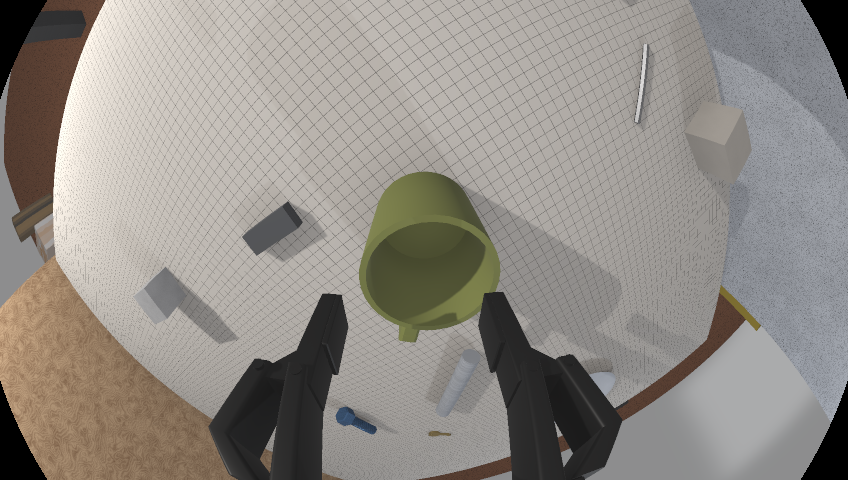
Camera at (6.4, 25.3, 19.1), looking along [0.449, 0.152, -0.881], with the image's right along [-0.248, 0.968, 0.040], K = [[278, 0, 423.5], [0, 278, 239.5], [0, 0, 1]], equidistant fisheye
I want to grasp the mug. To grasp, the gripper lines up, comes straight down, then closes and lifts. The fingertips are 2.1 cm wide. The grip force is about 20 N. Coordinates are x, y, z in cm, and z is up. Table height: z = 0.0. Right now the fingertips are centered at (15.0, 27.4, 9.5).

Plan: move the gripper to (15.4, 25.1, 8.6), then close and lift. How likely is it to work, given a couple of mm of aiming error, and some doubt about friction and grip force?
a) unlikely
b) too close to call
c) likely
a
